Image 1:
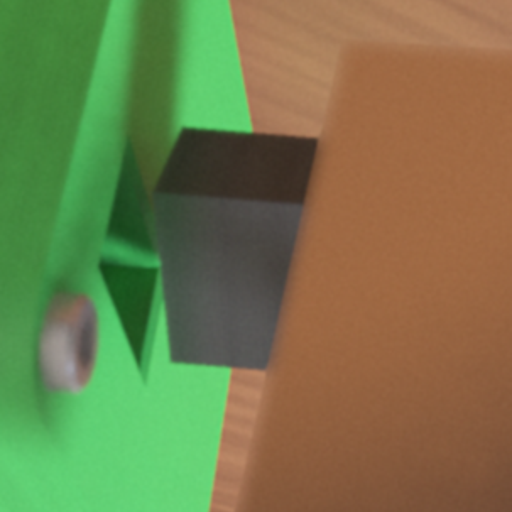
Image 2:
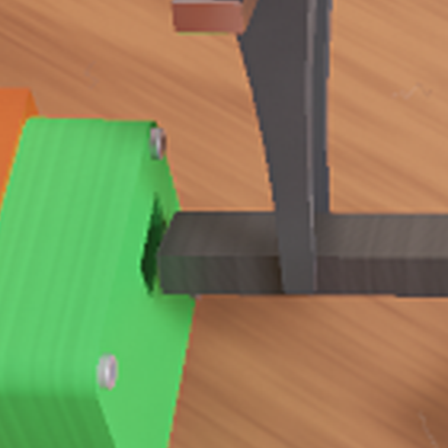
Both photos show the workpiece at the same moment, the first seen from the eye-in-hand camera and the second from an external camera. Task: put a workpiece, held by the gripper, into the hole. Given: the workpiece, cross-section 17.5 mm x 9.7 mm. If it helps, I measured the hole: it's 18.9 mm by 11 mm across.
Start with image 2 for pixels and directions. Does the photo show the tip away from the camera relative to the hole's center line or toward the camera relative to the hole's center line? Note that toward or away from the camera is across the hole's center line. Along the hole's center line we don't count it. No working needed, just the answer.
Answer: Away
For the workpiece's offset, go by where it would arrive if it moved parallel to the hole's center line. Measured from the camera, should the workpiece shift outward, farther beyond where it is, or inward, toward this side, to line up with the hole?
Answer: Inward
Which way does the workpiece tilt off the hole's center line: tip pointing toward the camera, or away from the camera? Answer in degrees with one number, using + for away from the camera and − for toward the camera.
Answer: +2
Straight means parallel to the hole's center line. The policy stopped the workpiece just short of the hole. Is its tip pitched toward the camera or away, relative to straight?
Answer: Its tip is pitched away from the camera.
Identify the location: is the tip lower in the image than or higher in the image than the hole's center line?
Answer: Lower
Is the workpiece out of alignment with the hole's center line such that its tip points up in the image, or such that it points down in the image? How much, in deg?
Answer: Down, 1°
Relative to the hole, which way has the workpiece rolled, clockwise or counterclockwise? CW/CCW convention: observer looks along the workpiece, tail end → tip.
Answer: Clockwise
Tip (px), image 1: x=175, y=246
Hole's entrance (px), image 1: x=137, y=266
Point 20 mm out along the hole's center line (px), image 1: x=381, y=279
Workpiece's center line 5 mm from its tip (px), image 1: x=236, y=250
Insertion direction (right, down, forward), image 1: [-1.00, -0.05, -0.04]
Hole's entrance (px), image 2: x=153, y=245
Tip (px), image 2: x=168, y=252
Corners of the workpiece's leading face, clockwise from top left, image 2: x=174, y=211, x=180, y=249, x=161, y=294, x=155, y=255
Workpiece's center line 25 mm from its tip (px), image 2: x=285, y=253
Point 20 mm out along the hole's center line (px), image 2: x=248, y=248
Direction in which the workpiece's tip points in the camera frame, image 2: [-1.00, -0.01, 0.07]
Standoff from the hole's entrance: 2.8 mm
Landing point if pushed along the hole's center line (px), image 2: x=155, y=251
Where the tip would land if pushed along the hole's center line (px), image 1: x=142, y=244
